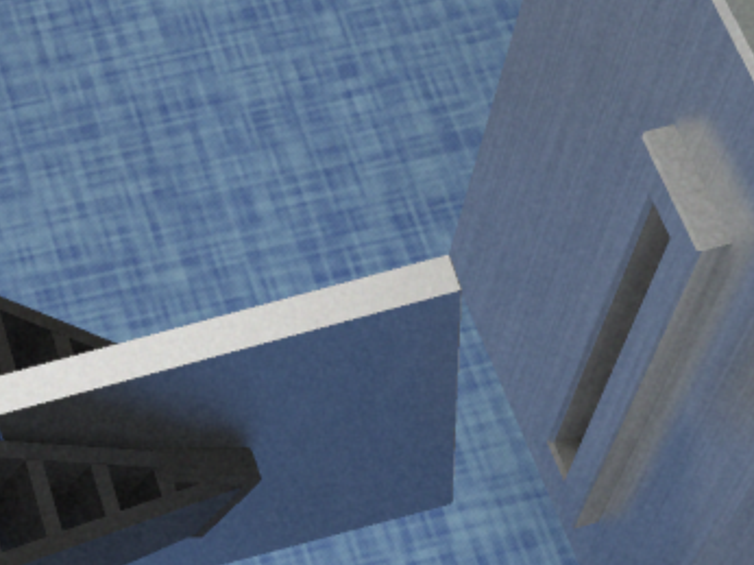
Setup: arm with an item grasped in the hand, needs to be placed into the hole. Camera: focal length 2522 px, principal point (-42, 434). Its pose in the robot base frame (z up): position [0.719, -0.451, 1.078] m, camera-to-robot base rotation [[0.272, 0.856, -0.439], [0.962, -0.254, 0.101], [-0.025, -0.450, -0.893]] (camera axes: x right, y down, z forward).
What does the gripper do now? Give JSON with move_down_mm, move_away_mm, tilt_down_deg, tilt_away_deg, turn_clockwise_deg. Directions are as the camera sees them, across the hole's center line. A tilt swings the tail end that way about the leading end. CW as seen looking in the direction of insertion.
{"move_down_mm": 0.0, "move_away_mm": 0.0, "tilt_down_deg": 0, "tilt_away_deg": -9, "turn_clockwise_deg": 0}

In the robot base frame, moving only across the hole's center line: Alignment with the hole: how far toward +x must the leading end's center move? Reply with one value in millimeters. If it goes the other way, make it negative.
0.0

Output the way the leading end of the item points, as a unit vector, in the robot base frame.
[0.06, 0.99, 0.14]
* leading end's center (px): (451, 389)
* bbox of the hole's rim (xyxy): [549, 200, 667, 475]
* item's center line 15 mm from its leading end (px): (337, 420)
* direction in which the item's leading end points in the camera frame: [0.96, -0.26, -0.05]
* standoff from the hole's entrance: 20.5 mm
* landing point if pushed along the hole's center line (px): (602, 349)
